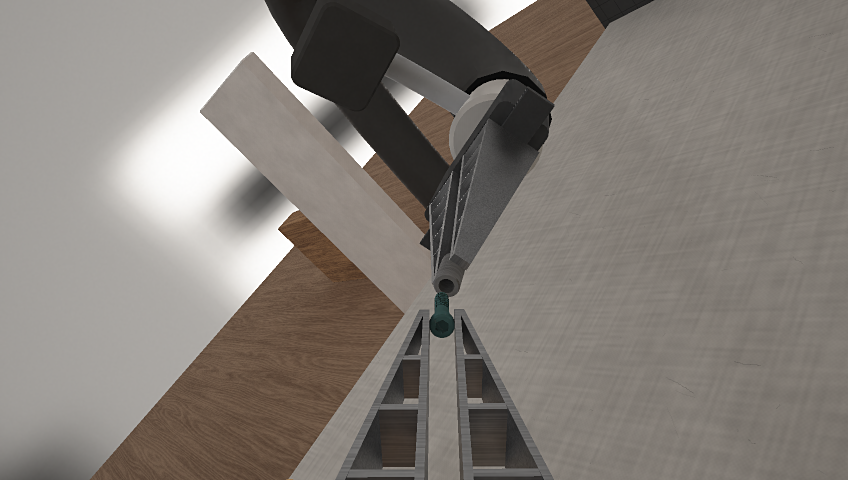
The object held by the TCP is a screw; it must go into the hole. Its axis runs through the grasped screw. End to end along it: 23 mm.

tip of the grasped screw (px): [441, 298]
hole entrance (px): [446, 286]
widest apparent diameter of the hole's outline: 16 px
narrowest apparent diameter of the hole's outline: 14 px
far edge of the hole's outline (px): [444, 292]
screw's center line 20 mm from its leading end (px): [442, 322]
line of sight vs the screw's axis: 17.7 deg
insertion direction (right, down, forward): [0.18, -0.39, 0.91]
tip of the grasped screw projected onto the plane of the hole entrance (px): [444, 288]
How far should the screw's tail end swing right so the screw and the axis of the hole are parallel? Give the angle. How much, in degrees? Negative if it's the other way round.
-5.8
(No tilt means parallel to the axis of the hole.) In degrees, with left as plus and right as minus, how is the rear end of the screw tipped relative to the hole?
-5.8°
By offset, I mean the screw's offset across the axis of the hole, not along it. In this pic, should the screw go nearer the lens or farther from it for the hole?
Nearer
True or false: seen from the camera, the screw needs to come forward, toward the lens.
True
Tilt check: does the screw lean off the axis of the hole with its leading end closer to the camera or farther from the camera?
farther
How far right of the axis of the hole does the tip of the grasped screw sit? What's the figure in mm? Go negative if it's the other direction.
-0.2
